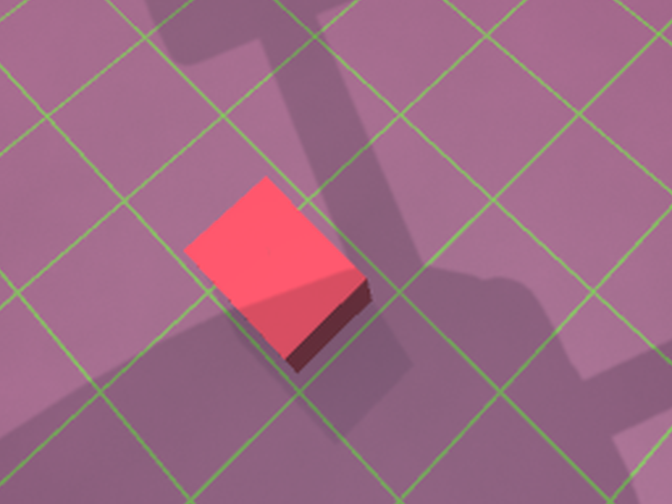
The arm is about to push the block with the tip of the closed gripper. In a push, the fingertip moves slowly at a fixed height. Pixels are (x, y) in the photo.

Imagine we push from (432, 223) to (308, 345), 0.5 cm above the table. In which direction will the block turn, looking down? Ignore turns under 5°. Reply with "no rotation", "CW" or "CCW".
CW
